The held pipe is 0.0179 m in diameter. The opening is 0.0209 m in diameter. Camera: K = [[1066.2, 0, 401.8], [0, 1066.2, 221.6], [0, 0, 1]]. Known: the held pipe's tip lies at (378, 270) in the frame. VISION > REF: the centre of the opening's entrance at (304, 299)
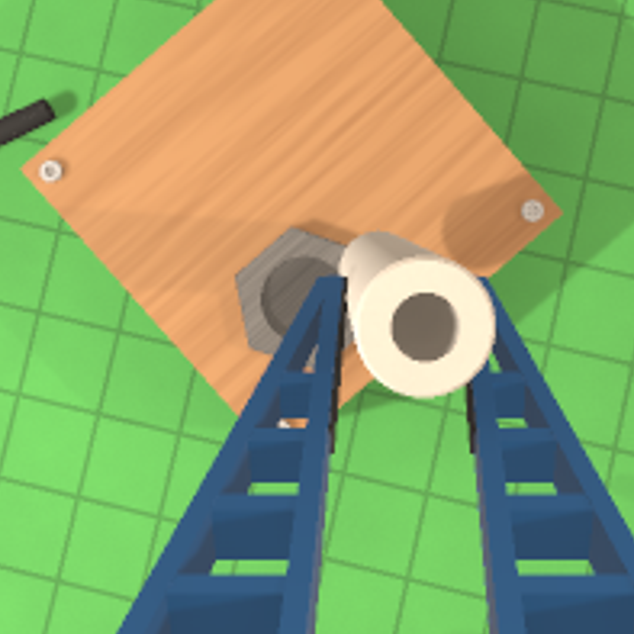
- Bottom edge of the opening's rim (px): (304, 343)
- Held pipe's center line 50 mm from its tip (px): (393, 288)
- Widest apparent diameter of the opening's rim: 87 px
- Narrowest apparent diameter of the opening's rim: 86 px
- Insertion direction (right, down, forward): [-0.03, -0.02, 1.00]
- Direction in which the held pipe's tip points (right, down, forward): [-0.08, -0.02, 1.00]
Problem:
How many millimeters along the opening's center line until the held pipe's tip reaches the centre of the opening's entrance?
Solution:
Can't tell exactly when looking along the axis: about 0 to 16 mm. A look from the side would help.
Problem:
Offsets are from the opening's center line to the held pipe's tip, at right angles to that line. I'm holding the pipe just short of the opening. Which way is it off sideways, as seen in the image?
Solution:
Right.
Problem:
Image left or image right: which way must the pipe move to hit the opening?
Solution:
Image left
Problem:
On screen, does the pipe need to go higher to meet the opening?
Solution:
No
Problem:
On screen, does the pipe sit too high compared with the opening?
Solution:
Yes
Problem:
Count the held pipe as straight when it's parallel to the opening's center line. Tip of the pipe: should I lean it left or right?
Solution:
Right.
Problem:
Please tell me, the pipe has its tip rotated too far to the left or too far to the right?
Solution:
Too far to the left.
